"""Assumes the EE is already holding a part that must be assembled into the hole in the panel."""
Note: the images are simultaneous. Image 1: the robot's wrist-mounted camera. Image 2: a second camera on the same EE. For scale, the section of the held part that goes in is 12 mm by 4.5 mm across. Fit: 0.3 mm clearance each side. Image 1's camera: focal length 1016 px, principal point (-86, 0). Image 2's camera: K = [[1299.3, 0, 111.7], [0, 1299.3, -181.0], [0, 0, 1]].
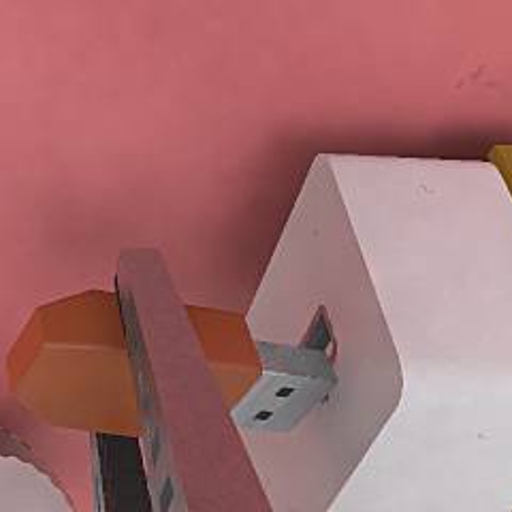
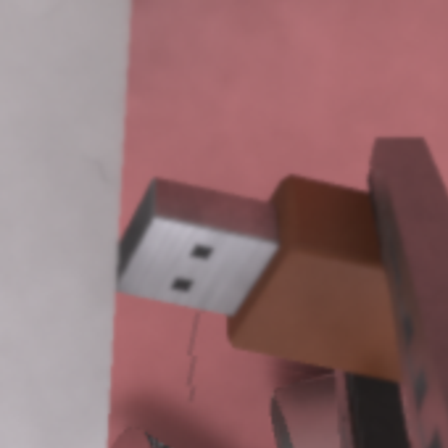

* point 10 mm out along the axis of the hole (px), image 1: (236, 352)
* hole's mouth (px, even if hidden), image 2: (103, 184)
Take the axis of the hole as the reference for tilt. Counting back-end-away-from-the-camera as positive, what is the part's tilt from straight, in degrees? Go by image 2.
10 degrees
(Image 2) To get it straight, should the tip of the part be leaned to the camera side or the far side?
Lean it 10° to the far side.
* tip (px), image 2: (132, 234)
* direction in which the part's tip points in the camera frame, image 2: [-0.95, -0.25, -0.16]
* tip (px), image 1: (307, 393)
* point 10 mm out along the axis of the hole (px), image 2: (209, 181)
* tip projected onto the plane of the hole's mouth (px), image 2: (106, 235)
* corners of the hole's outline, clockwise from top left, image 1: (322, 311), (334, 348), (305, 400), (295, 364)
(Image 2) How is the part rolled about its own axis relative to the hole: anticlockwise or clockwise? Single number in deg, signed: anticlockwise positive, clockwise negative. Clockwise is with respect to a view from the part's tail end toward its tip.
3
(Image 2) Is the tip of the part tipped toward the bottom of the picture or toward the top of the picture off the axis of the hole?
up
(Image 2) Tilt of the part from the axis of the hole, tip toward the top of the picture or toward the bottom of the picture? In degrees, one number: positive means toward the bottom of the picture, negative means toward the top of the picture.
-13
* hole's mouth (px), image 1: (314, 356)
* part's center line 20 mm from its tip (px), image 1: (164, 371)
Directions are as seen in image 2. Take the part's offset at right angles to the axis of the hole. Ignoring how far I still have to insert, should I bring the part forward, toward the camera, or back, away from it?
I should bring it back.
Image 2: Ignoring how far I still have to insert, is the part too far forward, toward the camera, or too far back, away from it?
It's too far forward.
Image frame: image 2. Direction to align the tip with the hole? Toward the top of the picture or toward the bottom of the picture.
up
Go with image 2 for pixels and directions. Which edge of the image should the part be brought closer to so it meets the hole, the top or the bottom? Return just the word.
top
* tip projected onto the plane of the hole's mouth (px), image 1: (326, 394)
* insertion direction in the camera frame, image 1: [1.00, 0.05, -0.01]
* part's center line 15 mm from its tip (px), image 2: (285, 267)
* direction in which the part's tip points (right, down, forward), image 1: [0.95, 0.21, 0.21]
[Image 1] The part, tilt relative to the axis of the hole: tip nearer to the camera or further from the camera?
further
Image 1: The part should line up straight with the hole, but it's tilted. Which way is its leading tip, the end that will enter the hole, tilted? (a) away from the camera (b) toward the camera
a
